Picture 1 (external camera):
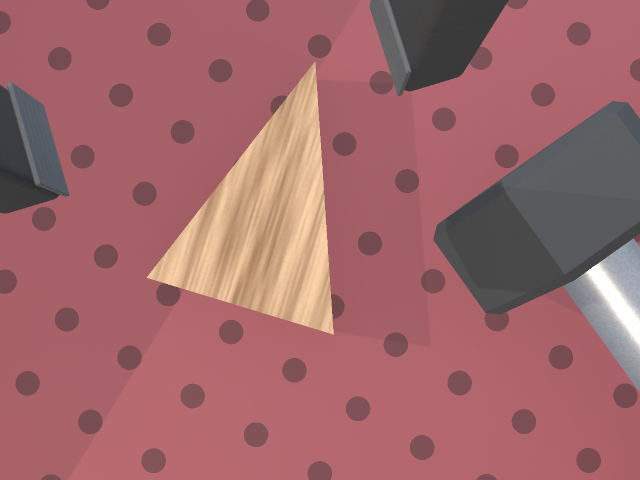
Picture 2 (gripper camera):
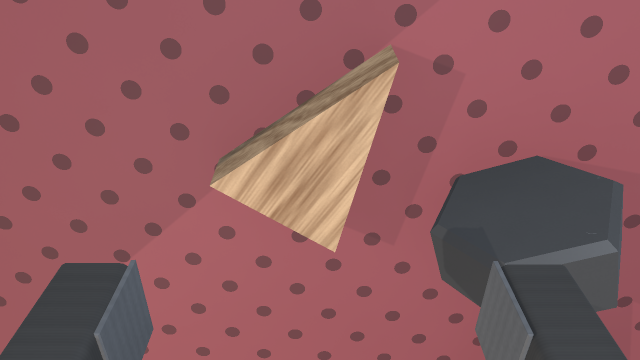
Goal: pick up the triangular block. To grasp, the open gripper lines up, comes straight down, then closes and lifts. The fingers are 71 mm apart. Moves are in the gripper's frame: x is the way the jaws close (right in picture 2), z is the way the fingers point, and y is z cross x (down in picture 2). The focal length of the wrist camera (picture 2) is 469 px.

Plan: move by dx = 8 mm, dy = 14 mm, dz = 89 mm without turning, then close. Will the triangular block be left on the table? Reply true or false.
true

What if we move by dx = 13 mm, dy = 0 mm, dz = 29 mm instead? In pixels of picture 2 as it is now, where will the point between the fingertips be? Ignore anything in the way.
(363, 215)

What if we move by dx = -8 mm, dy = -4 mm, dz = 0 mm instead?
(274, 281)

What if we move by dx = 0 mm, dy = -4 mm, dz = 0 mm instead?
(314, 281)
